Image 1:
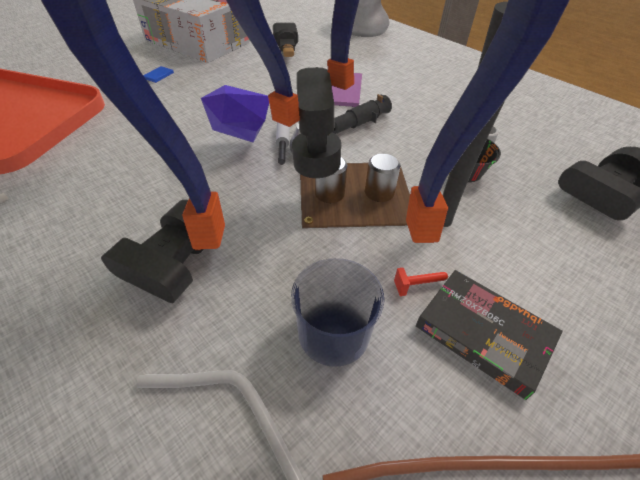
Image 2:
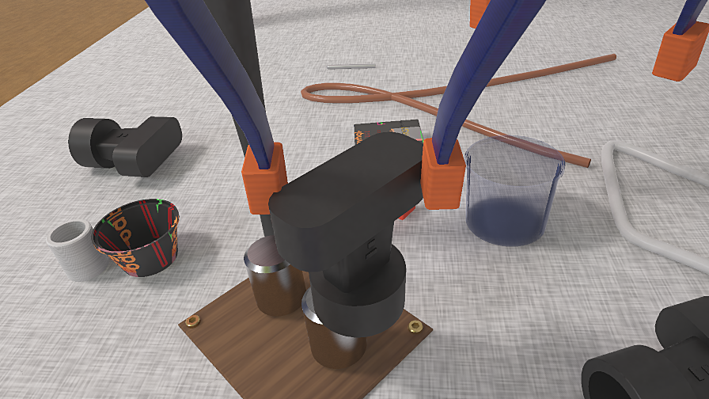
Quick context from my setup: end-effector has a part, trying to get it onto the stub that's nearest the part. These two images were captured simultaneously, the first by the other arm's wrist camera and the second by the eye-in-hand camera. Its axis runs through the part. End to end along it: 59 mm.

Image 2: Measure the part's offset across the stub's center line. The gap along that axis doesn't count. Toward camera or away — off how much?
5.7 mm toward the camera.
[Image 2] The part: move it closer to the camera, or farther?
Farther
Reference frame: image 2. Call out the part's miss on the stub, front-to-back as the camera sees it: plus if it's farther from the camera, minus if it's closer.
-5.7 mm
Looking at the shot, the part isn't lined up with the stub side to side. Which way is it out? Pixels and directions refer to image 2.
Right
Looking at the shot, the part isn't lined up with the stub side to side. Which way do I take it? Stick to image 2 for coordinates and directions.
Left
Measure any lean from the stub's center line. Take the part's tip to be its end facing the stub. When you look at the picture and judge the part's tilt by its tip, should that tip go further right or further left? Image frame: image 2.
The tip should go further right.
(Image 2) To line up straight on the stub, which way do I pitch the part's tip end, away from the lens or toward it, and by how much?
Toward the lens, 2°
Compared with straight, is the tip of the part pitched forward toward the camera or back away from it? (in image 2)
The tip is pitched back away from the camera.
